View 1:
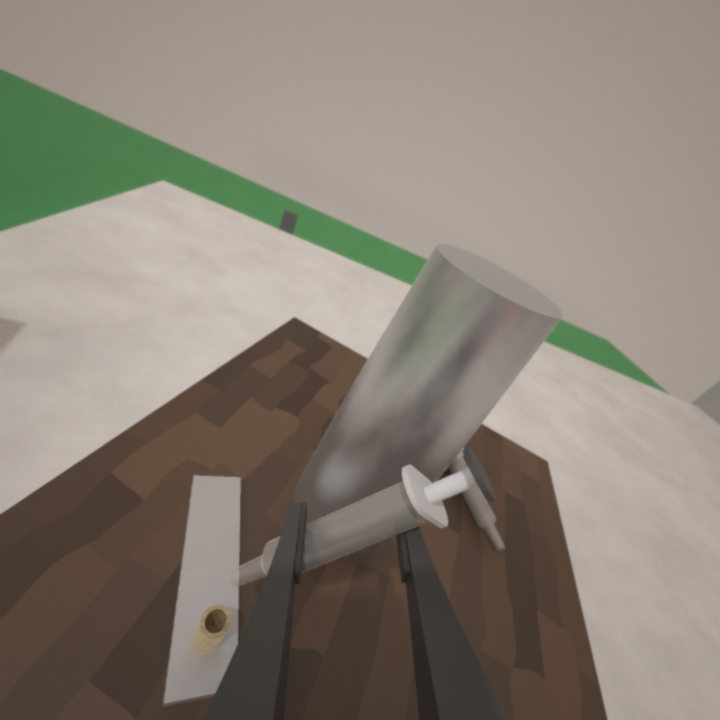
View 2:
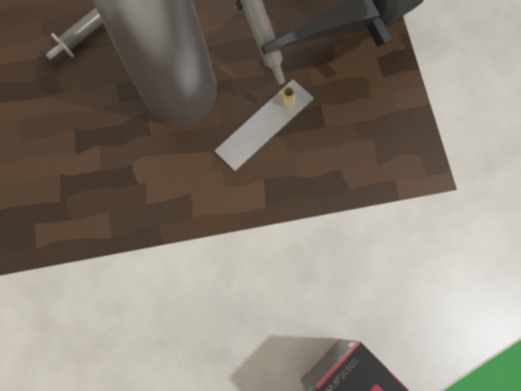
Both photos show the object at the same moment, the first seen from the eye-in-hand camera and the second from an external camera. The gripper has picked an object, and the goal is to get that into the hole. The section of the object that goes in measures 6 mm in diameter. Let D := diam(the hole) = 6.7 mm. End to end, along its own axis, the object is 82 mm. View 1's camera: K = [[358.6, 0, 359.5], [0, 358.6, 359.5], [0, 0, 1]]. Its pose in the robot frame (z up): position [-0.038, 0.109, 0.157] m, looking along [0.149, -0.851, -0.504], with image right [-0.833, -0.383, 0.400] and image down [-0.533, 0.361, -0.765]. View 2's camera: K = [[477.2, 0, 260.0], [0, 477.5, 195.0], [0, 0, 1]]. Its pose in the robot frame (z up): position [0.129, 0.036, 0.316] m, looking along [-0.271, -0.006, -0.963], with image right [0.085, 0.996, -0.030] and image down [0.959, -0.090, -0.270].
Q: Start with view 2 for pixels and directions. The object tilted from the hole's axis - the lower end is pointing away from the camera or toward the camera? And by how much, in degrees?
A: toward, 28°

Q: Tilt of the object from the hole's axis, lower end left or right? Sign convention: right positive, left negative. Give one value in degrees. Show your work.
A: Lower end at (281, 82)
50 mm back along its center line: (255, 11)
If it were straight, that would be at (282, 37)
The difference has a component of 29.1 px left
At about 1.75 px/mm, that's 29.1 / 1.75 = 16.6 mm
Its top leans asin(16.6 / 50) = 19° that way, so its lower end points right
Answer: 19

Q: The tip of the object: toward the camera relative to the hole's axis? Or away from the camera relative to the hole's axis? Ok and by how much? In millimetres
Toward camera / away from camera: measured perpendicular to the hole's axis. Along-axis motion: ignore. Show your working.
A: View 2: lower end at (281, 82), hole at (288, 92)
View 1: lower end at (235, 577), hole at (215, 620)
Let g be the gap along the axis, d the offset away from view 2's camera, and s the offset to the right in view 2
s ≈ -5.1 mm
In view 2 it looks 6.1 mm out along the axis: 0.47 g + 0.88 d + 0.01 s = 6.1
In view 1 it looks 11.3 mm out along the axis: 0.34 g - 0.32 d - 0.88 s = 11.3
Solving: g = 17.7 mm, d = -2.5 mm
Answer: toward, 2.5 mm
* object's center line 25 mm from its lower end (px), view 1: (300, 550)
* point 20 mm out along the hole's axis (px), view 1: (229, 593)
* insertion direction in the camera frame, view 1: [-0.40, 0.77, 0.50]
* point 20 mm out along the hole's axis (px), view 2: (289, 77)
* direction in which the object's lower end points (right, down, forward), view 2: [0.33, 0.66, 0.67]
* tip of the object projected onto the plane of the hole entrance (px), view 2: (281, 94)
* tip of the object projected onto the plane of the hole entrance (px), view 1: (223, 602)
